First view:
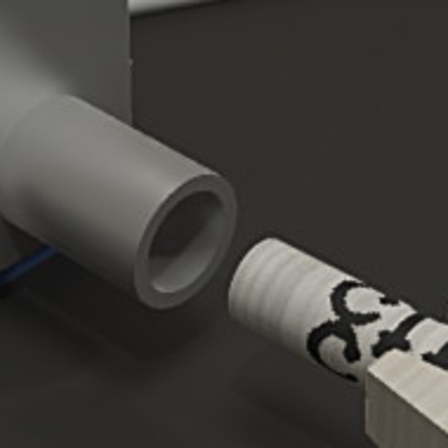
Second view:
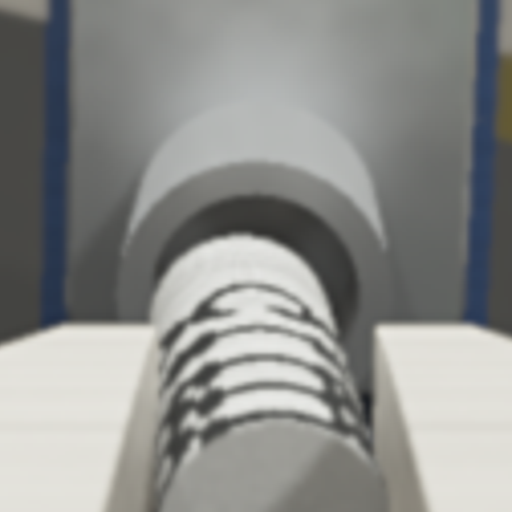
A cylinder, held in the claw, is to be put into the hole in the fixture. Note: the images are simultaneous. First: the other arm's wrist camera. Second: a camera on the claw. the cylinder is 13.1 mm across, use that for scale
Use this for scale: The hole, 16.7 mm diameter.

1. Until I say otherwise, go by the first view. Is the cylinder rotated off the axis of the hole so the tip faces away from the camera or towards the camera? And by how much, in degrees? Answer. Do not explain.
Towards, 2 degrees

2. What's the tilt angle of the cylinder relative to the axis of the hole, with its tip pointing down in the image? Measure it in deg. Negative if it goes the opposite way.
2

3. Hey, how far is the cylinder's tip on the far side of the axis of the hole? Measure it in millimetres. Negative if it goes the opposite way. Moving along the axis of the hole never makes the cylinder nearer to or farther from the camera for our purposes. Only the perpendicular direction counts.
-1.8

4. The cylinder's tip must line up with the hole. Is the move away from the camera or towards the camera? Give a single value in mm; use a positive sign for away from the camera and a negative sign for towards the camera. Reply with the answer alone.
1.8

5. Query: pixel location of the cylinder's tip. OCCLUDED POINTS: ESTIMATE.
(257, 280)

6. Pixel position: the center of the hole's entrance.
(186, 241)

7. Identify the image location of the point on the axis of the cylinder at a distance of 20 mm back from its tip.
(368, 338)

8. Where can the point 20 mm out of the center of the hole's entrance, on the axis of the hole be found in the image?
(287, 299)

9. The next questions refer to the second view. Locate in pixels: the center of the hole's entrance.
(255, 296)

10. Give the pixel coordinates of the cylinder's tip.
(239, 325)

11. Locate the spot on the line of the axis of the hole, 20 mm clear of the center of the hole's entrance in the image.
(253, 361)

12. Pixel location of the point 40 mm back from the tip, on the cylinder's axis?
(269, 494)

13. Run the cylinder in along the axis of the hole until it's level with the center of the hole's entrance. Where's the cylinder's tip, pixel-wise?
(241, 278)

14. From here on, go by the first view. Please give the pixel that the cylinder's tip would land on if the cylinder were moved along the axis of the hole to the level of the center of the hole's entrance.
(181, 237)
